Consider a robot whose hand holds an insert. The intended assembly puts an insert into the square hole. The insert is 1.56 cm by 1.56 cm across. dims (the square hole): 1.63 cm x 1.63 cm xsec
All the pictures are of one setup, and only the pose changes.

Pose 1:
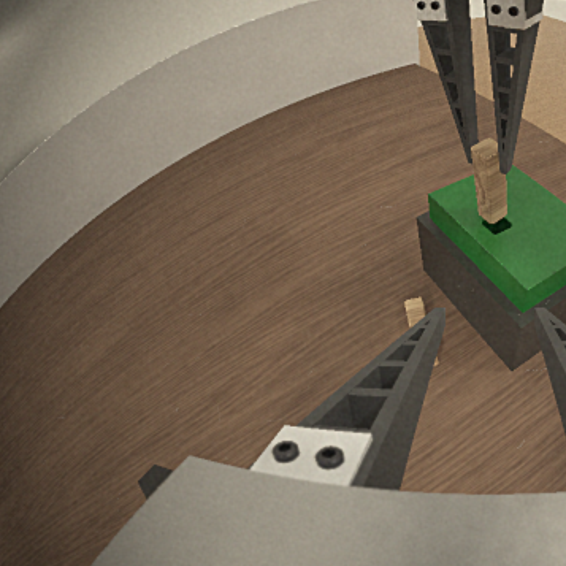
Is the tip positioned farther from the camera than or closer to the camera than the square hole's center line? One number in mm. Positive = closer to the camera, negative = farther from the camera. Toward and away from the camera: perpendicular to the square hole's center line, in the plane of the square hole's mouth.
-5.7
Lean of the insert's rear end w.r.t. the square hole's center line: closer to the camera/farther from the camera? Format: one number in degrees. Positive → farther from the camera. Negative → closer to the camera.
-6
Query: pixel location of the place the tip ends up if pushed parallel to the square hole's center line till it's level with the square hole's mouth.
[492, 217]

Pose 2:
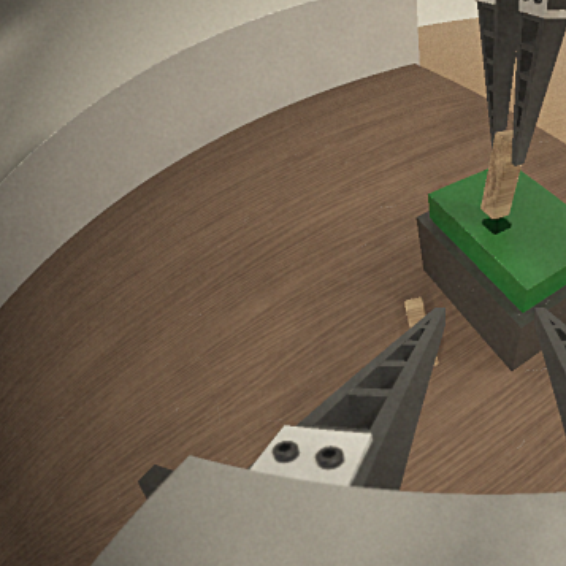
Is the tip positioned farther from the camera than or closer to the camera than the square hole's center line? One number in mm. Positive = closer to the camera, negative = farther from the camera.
-5.1
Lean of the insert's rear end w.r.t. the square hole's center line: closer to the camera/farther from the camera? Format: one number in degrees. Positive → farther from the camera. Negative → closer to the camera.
6
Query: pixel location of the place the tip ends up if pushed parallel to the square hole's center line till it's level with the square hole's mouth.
[494, 218]

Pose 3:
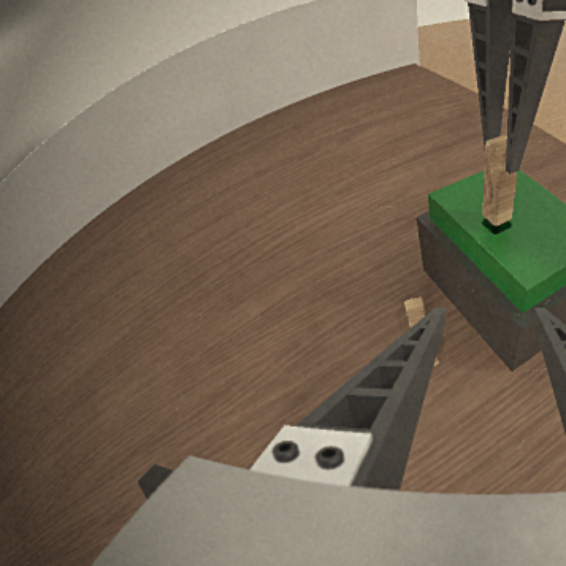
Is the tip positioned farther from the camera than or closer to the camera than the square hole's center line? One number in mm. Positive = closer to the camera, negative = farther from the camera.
0.0
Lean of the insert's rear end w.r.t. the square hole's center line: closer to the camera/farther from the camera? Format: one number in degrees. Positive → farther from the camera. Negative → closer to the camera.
0
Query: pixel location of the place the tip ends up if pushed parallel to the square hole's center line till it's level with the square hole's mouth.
[496, 223]

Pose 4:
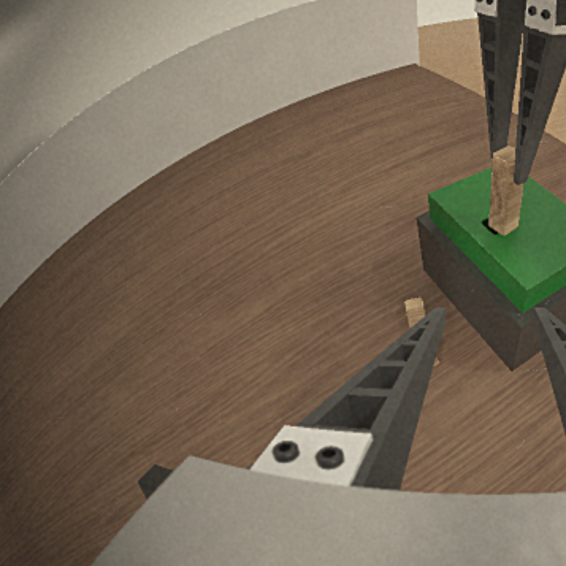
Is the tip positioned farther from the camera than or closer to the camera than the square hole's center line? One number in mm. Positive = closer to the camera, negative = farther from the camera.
3.0
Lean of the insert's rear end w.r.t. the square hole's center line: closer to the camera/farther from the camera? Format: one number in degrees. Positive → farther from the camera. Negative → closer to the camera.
0
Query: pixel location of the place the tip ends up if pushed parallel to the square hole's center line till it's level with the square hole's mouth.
[503, 227]

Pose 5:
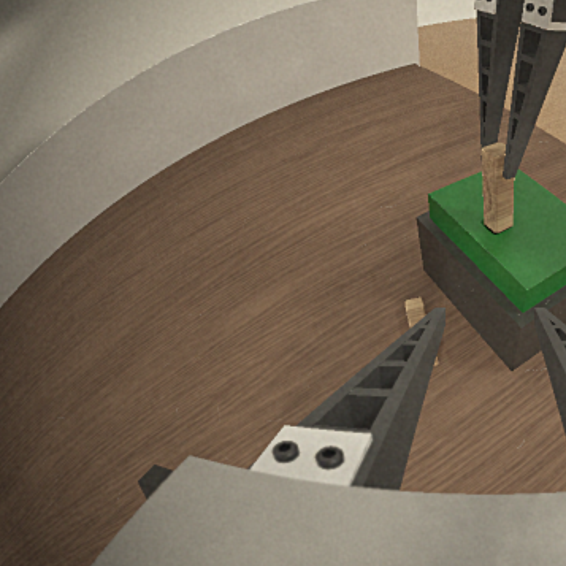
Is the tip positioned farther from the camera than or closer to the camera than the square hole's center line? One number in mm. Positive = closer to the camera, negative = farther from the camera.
1.4
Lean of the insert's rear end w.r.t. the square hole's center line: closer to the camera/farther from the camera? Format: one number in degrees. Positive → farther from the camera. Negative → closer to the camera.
5
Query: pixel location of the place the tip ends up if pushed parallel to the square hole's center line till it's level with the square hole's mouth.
[498, 224]

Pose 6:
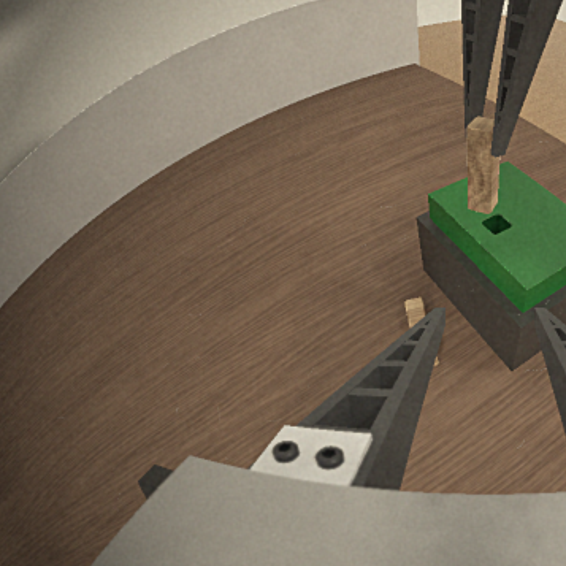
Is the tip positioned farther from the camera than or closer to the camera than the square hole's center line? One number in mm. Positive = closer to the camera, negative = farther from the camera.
8.4
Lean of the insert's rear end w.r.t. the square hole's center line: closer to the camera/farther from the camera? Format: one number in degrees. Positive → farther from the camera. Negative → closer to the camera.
1
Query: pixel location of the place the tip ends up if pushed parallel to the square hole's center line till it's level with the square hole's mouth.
[481, 230]

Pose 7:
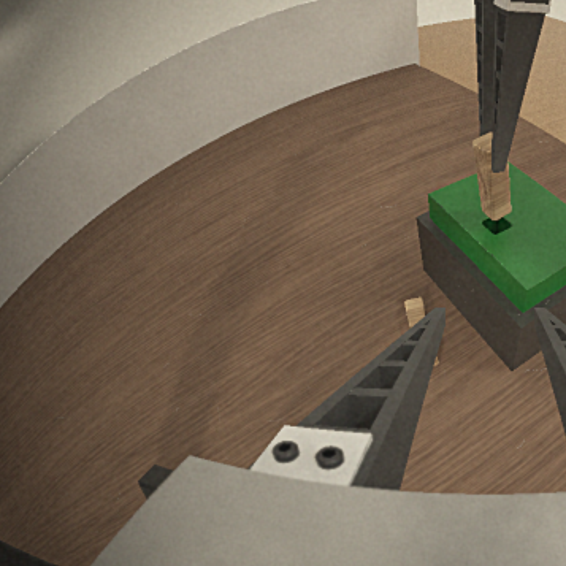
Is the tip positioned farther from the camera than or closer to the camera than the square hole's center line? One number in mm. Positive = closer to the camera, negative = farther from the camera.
-1.6
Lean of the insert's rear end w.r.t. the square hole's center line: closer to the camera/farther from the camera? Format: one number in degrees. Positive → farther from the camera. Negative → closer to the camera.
-6
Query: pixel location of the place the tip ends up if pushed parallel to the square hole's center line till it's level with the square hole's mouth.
[495, 221]

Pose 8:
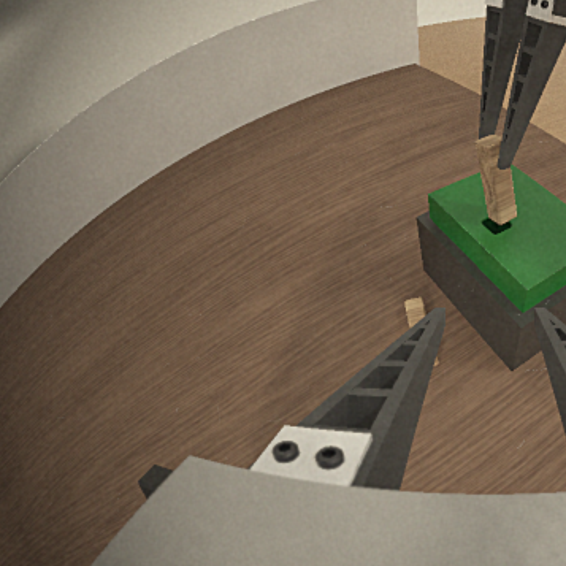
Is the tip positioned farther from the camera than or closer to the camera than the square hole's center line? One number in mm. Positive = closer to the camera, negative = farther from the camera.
-4.4
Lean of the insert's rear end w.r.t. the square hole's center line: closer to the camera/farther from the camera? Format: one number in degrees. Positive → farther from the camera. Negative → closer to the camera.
8
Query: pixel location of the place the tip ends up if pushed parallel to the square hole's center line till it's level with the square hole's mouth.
[502, 219]
